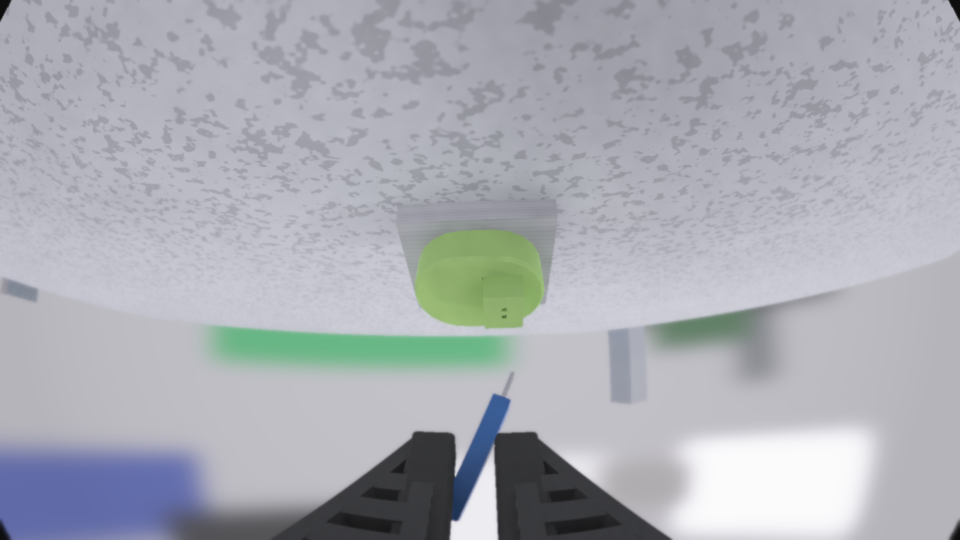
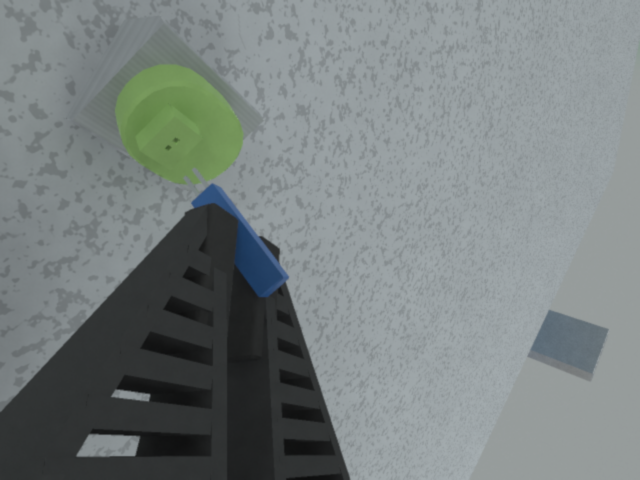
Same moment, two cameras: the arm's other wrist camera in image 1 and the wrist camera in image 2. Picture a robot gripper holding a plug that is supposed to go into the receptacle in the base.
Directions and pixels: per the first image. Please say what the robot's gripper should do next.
Tilt the plug's back end 23 degrees to the right, pivoting on its tip. Twist it 3 degrees anticlockwise, as seen from its back end. Shift the plug 0.9 mm to the left and 1.9 mm toward the viewer. Then push it straight in.

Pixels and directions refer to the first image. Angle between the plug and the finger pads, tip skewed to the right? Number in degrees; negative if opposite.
23
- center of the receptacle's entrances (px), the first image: (504, 313)
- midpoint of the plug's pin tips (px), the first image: (512, 375)
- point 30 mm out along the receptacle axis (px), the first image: (511, 450)
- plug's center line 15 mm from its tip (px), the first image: (483, 443)
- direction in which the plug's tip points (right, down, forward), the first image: [0.39, -0.69, 0.61]
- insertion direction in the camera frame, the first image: [0.00, -0.72, 0.70]
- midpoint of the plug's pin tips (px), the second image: (189, 173)
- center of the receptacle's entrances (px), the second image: (172, 144)
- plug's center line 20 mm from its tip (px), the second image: (244, 246)
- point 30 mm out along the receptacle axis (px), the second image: (207, 232)
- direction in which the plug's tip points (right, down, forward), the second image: [-0.61, -0.75, 0.25]
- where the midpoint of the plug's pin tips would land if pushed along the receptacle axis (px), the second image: (174, 136)
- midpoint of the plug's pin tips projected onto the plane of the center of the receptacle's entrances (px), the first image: (508, 318)
